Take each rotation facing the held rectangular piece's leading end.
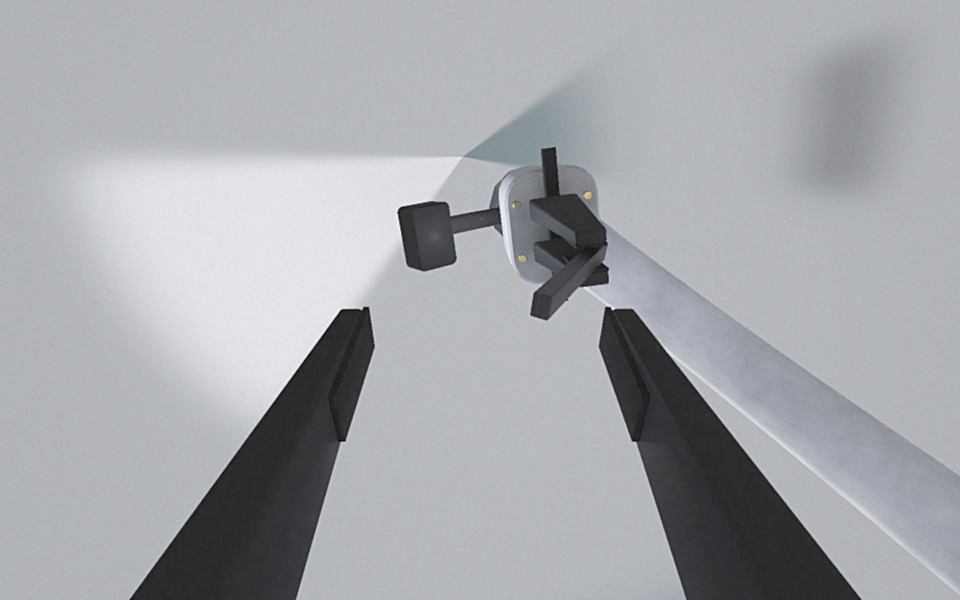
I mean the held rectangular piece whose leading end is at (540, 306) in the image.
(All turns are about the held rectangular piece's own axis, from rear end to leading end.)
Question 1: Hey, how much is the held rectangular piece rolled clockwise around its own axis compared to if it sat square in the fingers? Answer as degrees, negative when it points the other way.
15.0

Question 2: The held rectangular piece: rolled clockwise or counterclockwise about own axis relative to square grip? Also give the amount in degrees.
15.0° clockwise

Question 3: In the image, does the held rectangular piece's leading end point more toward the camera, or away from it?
toward
